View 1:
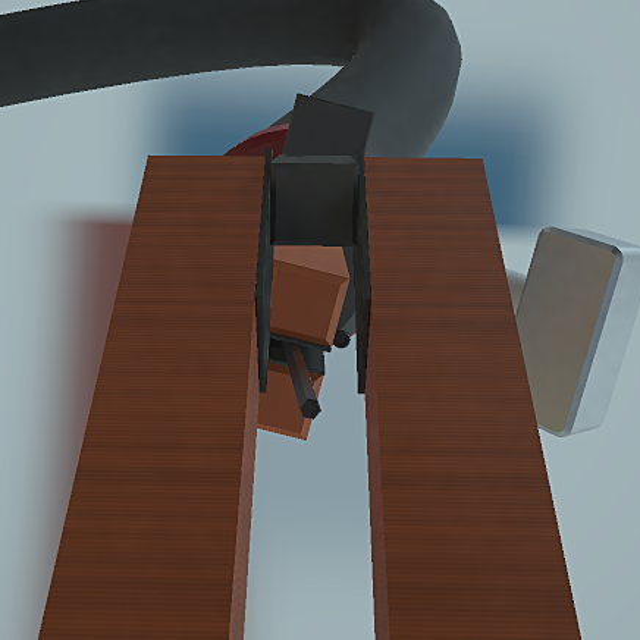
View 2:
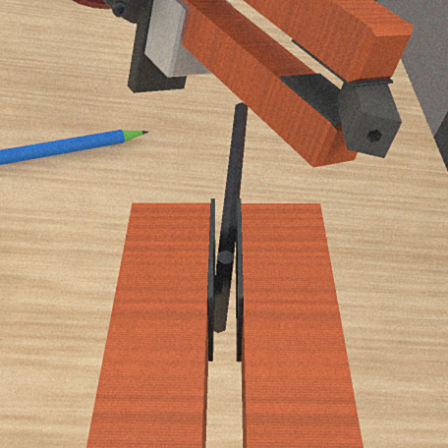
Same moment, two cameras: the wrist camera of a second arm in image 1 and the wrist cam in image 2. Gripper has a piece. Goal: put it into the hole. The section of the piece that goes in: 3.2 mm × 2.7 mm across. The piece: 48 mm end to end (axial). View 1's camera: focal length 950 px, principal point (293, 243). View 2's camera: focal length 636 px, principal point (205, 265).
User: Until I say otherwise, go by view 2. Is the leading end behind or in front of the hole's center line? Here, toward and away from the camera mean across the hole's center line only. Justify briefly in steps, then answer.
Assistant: Leading end at (241, 108), hole at (374, 136)
Gap along the axis ≈ 0.9 mm
Pushed straight in, it lands at (241, 106)
Its miss has a component of 54.1 px toward the viewer
Scale that way ≈ 4.09 px/mm
Offset = 54.1 / 4.09 = 13.2 mm
Final answer: In front

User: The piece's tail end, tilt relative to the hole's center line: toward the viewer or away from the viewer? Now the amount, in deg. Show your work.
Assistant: If it were straight, the piece would be seen about 28° from end-on
It's seen about 32° from end-on
Its tail end leans 32 - 28 = 4° away from the viewer, so its leading end points toward the viewer
Final answer: Away, 4°

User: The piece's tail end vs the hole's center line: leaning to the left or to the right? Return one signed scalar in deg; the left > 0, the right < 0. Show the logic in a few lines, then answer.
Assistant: Leading end at (241, 108)
30 mm back along its center line: (231, 198)
If it were straight, that would be at (240, 188)
The difference has a component of 11.0 px to the left
At about 5.53 px/mm, that's 11.0 / 5.53 = 2.0 mm
Its tail end leans asin(2.0 / 30) = 4° that way, so its leading end points to the right
Final answer: 4
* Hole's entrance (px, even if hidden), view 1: (314, 189)
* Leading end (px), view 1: (310, 409)
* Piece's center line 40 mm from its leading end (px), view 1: (292, 348)
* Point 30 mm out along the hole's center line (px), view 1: (314, 176)
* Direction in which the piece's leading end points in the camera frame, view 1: [0.06, 0.10, -0.99]
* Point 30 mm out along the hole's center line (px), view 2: (398, 218)
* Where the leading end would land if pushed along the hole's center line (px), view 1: (310, 411)
